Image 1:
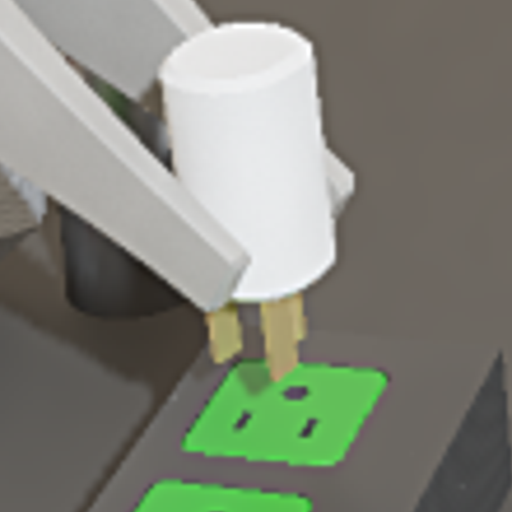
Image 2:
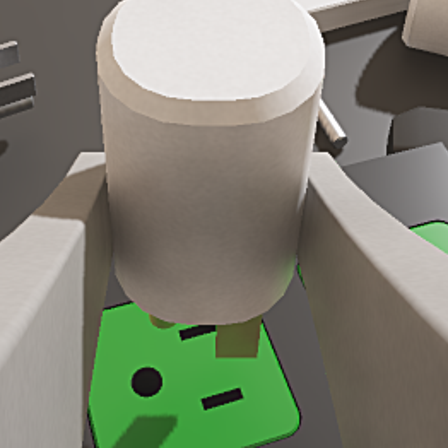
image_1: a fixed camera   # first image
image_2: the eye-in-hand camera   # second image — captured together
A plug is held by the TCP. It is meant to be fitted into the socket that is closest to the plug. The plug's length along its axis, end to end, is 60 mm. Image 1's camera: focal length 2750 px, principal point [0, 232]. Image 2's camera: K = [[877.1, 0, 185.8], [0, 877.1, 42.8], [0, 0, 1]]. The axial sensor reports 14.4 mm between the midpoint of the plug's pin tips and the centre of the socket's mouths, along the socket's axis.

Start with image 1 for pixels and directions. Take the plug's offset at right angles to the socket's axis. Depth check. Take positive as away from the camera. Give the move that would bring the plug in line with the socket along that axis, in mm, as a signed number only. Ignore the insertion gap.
+3.5
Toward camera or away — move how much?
3.5 mm away from the camera.
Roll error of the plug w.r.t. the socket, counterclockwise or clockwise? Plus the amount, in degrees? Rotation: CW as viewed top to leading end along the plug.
clockwise, 17°
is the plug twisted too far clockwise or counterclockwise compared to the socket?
clockwise
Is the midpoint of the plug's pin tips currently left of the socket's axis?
yes
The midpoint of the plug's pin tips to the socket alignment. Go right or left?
right
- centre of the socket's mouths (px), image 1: [285, 409]
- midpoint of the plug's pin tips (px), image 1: [273, 352]
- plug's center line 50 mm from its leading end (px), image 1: [240, 101]
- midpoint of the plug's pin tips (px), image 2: [201, 317]
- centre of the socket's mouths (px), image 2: [180, 372]
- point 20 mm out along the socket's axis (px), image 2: [181, 307]
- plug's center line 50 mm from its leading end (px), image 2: [208, 93]
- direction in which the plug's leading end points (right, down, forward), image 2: [-0.01, 0.74, 0.67]
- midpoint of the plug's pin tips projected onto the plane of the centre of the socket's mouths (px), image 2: [200, 362]
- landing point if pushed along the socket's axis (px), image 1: [282, 420]
